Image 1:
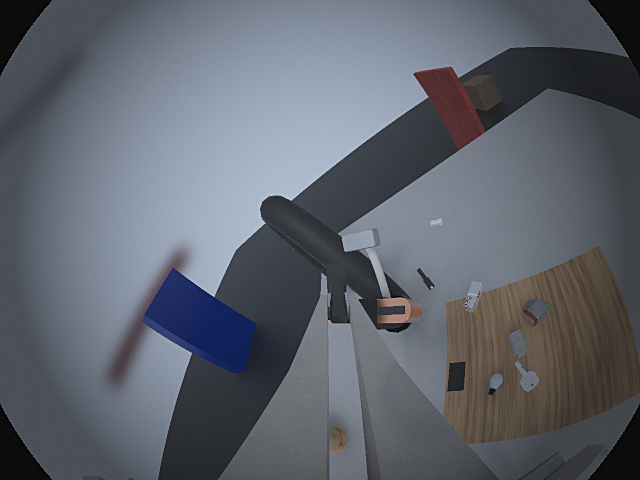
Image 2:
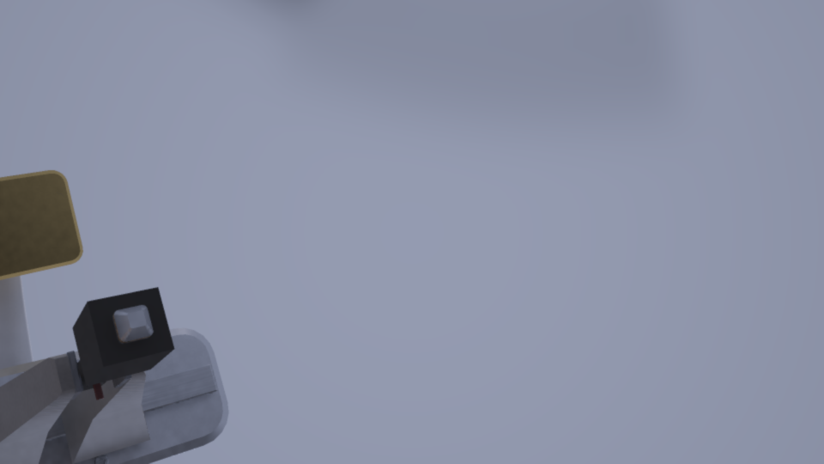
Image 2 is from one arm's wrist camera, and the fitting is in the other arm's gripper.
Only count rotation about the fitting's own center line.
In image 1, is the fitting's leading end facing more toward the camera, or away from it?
Away
